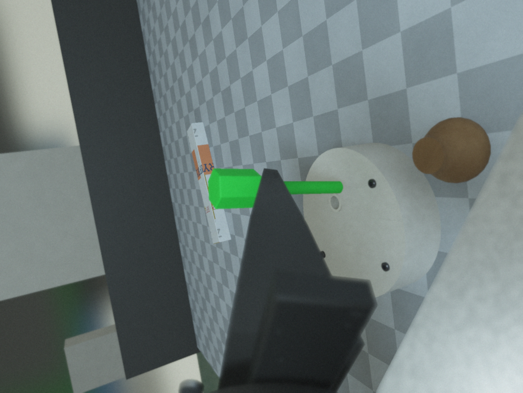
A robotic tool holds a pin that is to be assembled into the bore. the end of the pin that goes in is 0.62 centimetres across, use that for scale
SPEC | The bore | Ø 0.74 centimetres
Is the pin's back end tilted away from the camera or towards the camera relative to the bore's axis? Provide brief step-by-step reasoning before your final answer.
Tip at (340, 187)
50 mm back along its center line: (249, 188)
If it were straight, that would be at (250, 206)
The difference has a component of 1.9 px towards the camera
At about 0.92 px/mm, that's 1.9 / 0.92 = 2.1 mm
Its back end leans asin(2.1 / 50) = 2° that way, so its tip points away from the camera
Answer: Towards

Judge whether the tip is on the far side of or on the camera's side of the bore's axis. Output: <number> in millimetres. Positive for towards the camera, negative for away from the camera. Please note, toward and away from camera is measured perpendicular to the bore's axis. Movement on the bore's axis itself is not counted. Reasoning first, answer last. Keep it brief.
Tip at (340, 187), bore at (334, 202)
Gap along the axis ≈ 4.6 mm
Pushed straight in, it lands at (347, 185)
Its miss has a component of 16.0 px towards the camera
Scale that way ≈ 1.19 px/mm
Offset = 16.0 / 1.19 = 13.4 mm
Answer: 13.4

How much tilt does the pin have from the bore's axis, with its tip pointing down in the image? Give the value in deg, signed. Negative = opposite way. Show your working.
Tip at (340, 187)
50 mm back along its center line: (249, 188)
If it were straight, that would be at (250, 206)
The difference has a component of 17.3 px up in the image
At about 2.27 px/mm, that's 17.3 / 2.27 = 7.6 mm
Its back end leans asin(7.6 / 50) = 9° that way, so its tip points down in the image
Answer: 9

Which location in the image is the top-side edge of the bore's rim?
(333, 196)

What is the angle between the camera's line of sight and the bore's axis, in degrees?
54 degrees

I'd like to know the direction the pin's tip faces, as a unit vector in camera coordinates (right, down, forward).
[0.89, -0.02, 0.45]
